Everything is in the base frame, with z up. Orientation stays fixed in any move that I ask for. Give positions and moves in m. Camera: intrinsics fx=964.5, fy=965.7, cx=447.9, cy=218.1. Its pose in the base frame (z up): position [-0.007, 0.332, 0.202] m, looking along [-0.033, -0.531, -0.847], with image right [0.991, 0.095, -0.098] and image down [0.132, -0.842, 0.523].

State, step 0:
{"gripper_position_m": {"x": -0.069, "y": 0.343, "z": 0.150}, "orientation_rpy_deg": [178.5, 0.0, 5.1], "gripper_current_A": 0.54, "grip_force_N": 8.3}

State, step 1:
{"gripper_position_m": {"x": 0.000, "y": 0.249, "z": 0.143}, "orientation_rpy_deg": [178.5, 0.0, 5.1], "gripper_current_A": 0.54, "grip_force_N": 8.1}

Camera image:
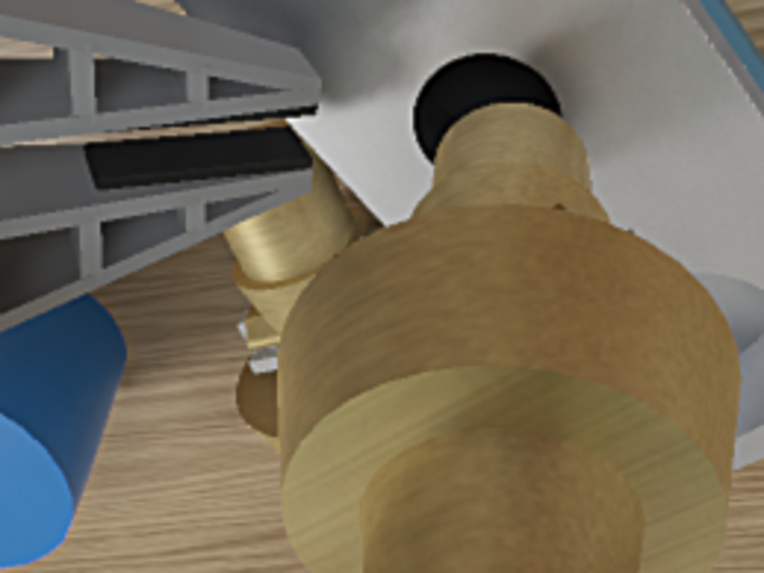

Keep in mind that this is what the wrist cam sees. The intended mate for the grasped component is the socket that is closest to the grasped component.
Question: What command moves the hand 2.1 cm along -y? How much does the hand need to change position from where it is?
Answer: {"x": 0.000, "y": -0.021, "z": 0.000}
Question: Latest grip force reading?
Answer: 8.1 N
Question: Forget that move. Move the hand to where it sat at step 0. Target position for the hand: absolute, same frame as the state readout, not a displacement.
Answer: {"x": -0.069, "y": 0.343, "z": 0.150}
